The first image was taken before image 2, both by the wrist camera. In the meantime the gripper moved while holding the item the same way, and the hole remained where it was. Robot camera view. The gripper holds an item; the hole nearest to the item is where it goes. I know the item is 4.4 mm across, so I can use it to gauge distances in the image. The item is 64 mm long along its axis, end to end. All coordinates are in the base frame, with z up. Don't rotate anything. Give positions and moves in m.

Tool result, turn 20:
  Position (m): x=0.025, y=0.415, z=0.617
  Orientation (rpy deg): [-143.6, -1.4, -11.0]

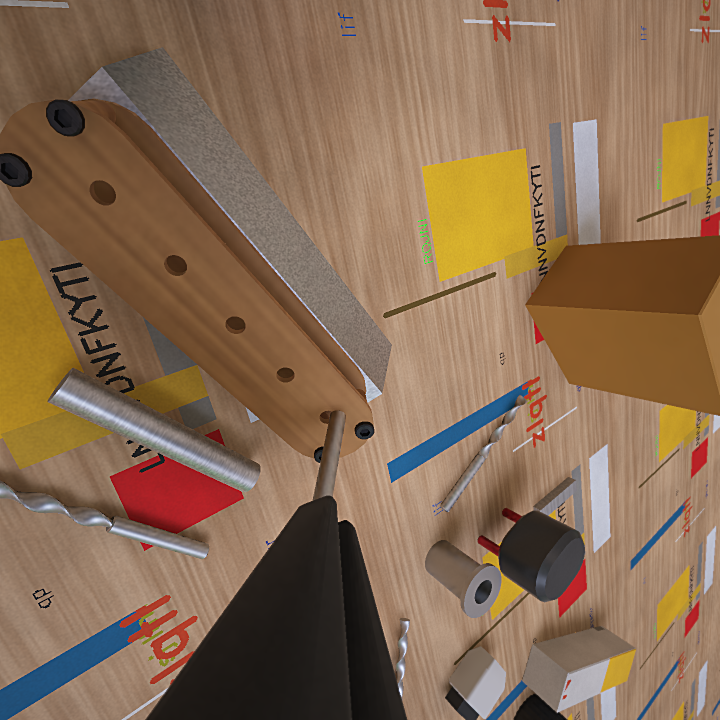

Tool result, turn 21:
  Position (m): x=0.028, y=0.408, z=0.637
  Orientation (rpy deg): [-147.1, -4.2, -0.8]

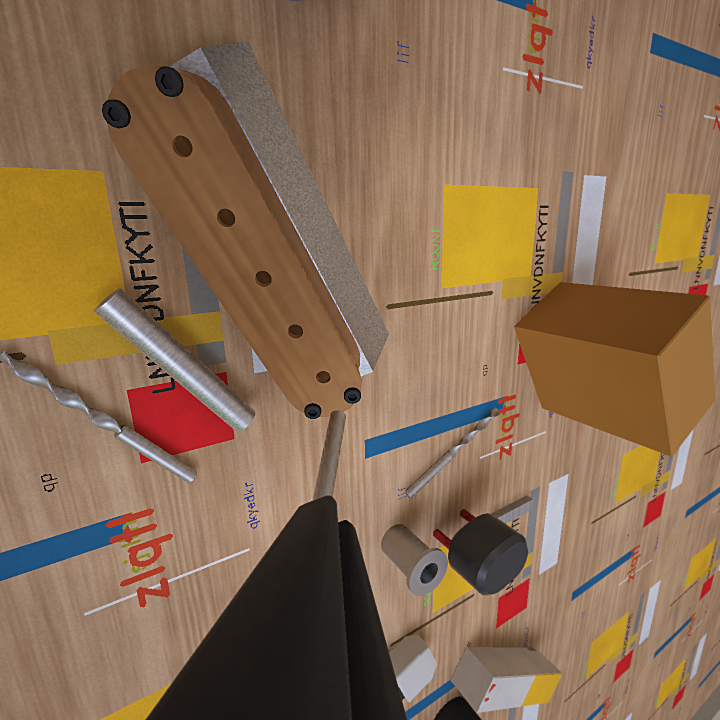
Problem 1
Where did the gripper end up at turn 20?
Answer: x=0.025, y=0.415, z=0.617
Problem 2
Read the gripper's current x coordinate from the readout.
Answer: 0.028 m
